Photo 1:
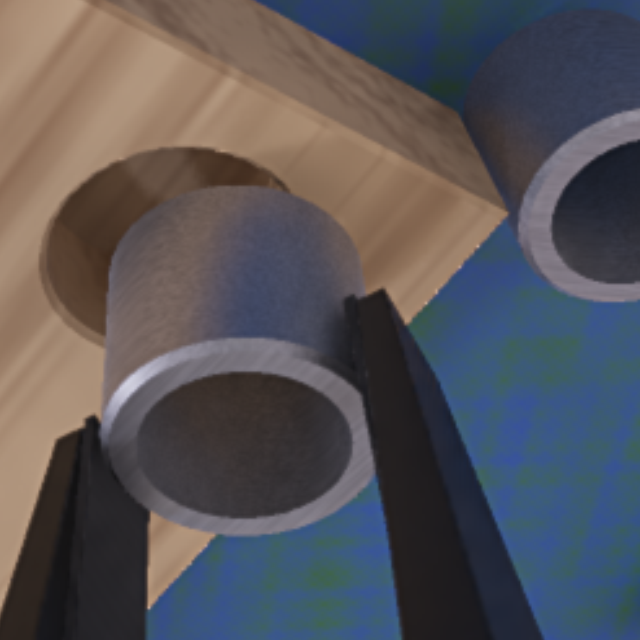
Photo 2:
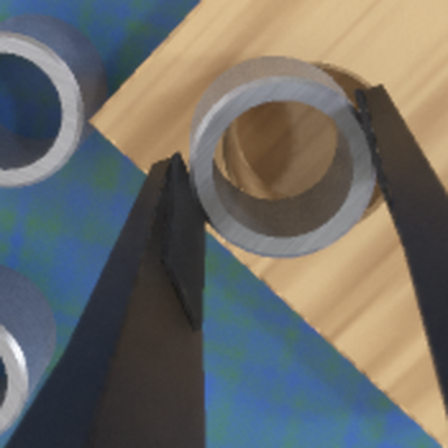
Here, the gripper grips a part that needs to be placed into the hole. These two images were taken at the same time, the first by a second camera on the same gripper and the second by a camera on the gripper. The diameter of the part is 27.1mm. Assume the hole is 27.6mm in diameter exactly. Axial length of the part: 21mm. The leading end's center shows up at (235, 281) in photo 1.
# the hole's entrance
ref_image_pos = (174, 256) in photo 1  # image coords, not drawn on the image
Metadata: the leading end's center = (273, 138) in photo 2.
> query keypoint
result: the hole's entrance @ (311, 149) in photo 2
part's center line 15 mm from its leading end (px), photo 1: (241, 396)
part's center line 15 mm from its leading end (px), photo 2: (280, 159)
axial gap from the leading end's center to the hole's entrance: 2.9 mm
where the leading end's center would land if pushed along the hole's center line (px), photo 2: (274, 133)
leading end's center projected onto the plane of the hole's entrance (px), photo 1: (231, 263)
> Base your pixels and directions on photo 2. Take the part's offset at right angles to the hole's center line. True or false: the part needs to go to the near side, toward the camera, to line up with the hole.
False
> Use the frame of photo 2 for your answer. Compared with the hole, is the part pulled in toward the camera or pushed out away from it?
Pulled in
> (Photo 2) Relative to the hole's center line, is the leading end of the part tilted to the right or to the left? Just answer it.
left
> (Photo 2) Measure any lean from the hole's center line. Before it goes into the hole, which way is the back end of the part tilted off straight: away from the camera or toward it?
The back end is tilted 3.5° toward the camera.
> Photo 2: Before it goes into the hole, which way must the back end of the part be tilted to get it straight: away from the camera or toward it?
The back end must be tilted 3.5° away from the camera.
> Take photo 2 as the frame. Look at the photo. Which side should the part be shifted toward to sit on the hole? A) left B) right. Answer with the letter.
B
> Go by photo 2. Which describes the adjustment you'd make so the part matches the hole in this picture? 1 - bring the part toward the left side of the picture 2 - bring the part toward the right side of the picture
2
